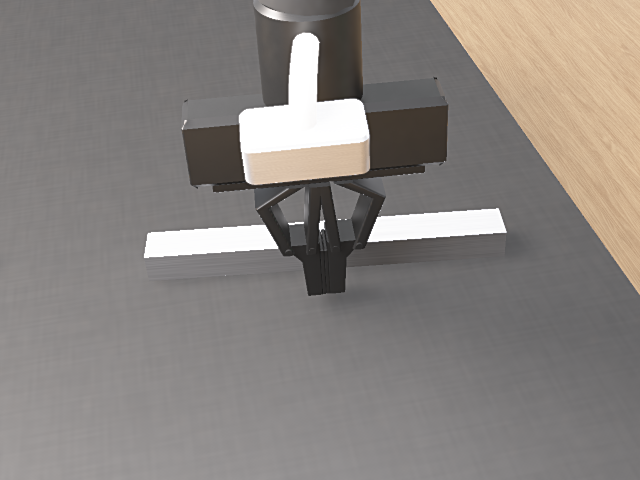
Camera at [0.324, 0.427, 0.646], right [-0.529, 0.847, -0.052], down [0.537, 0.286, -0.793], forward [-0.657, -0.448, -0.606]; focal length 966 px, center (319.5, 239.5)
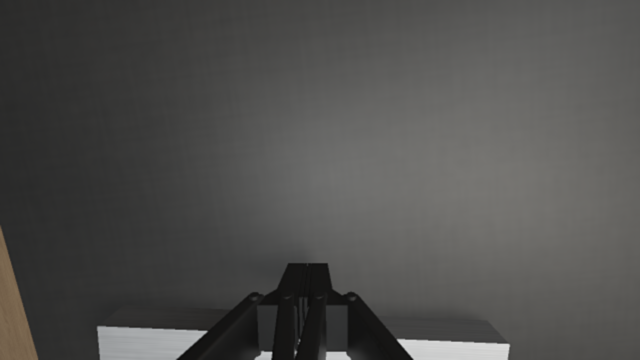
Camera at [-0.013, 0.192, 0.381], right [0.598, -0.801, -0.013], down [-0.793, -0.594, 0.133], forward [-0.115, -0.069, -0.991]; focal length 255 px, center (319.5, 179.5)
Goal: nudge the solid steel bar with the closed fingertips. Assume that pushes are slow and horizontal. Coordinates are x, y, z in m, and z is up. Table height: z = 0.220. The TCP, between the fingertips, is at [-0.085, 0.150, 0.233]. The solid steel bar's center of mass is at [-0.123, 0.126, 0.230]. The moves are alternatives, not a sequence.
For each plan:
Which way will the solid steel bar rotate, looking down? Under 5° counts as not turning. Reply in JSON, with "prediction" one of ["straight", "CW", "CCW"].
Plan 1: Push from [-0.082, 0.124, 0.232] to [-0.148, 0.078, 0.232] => {"prediction": "CW"}
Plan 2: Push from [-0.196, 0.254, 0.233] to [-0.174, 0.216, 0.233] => {"prediction": "straight"}
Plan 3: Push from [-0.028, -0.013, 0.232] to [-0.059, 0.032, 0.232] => {"prediction": "straight"}
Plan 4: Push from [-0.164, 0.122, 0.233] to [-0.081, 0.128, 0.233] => {"prediction": "straight"}
